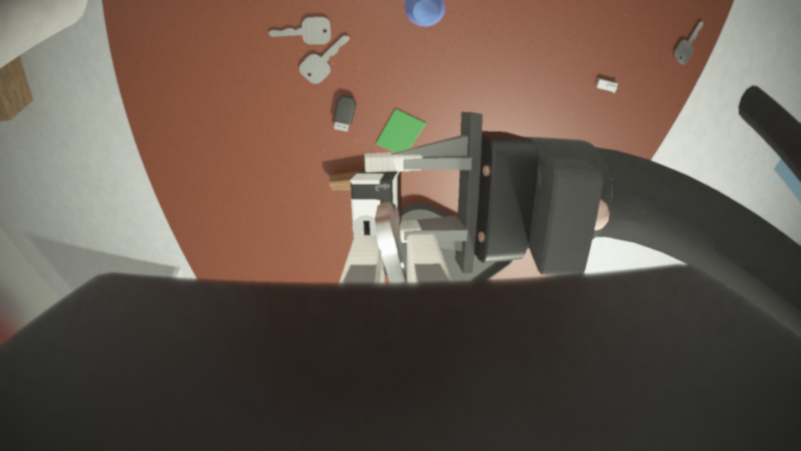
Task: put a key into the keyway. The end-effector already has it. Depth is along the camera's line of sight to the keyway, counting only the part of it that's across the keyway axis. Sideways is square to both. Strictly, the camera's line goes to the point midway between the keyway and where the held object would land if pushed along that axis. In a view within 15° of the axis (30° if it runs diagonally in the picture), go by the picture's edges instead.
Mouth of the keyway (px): [366, 228]
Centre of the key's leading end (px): [394, 210]
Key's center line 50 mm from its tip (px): [395, 261]
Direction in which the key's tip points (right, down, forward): [-0.02, -0.30, 0.95]
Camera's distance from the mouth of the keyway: 14.8 cm
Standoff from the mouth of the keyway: 11.7 mm
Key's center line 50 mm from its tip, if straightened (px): [370, 276]
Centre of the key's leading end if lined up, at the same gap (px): [361, 239]
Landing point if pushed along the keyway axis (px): [398, 201]
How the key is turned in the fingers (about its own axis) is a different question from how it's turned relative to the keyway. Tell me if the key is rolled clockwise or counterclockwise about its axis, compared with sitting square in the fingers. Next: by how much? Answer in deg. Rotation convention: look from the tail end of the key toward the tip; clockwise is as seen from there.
Counterclockwise, 14 degrees
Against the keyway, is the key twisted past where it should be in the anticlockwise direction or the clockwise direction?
anticlockwise
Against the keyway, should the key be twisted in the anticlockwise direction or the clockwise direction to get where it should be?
clockwise
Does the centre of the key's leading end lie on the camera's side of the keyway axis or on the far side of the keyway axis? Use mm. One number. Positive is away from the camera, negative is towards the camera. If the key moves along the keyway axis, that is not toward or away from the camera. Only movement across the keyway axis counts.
-17.9
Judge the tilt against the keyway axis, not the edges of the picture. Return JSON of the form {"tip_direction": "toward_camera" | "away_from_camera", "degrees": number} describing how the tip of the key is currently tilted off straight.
{"tip_direction": "away_from_camera", "degrees": 8}
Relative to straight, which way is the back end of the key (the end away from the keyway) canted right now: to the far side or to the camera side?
Camera side
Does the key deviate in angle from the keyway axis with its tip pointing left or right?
Left
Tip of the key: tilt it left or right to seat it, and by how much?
Right by 5°
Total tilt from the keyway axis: 9 degrees
